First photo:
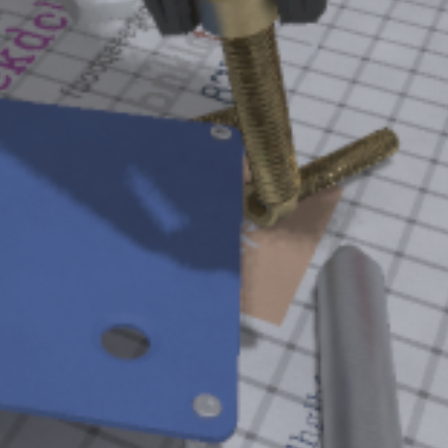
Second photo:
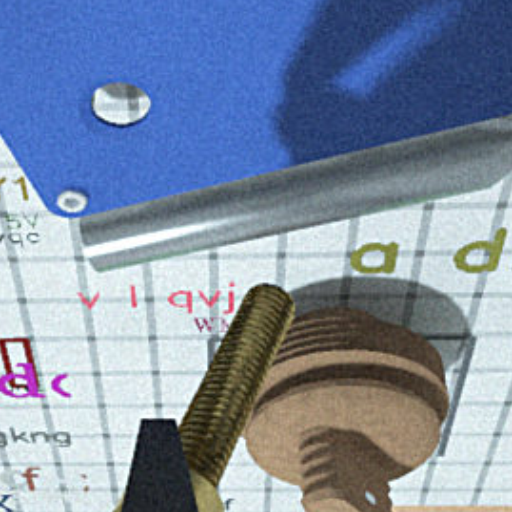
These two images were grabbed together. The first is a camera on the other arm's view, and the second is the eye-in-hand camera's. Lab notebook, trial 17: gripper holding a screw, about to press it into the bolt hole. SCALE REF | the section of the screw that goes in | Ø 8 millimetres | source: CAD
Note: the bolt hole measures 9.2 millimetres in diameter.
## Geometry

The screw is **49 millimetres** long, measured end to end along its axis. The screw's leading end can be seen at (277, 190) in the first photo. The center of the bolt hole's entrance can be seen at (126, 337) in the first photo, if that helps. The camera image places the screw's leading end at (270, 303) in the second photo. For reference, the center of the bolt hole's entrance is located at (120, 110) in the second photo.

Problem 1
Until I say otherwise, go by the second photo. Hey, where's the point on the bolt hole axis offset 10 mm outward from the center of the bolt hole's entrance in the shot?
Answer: (117, 156)
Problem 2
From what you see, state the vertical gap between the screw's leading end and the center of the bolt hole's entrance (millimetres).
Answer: 25.0 mm
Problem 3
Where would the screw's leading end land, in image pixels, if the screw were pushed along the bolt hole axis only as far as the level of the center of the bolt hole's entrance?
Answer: (263, 181)
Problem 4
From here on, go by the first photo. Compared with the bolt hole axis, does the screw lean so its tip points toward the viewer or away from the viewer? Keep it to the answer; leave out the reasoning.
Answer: away
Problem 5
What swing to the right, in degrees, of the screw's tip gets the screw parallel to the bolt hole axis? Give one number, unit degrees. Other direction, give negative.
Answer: -18
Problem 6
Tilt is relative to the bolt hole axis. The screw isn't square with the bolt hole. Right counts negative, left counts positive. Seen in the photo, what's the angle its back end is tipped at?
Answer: 18°
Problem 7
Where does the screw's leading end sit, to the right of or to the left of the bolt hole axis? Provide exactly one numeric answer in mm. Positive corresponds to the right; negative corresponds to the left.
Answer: 20.1
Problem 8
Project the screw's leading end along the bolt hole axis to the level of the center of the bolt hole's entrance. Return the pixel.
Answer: (247, 293)
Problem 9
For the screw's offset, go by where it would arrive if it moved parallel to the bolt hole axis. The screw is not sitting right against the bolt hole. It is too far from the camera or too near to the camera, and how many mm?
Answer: Too far from the camera, by 18.6 mm.
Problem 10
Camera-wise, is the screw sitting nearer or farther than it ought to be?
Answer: farther
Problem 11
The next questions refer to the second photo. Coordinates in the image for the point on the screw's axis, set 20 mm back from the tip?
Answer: (229, 388)
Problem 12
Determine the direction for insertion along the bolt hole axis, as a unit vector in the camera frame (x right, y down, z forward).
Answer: [0.04, -0.78, 0.63]
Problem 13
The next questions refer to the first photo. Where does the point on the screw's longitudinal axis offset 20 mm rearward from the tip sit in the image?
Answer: (262, 111)
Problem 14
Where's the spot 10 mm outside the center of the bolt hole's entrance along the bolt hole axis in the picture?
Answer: (132, 298)
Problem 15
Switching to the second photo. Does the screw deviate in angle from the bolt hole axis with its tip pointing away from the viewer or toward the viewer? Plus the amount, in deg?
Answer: away, 15 degrees
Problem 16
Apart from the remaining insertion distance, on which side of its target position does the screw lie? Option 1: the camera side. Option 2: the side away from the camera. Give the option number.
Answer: 2
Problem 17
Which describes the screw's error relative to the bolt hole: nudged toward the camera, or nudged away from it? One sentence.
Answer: It's nudged away from the camera.
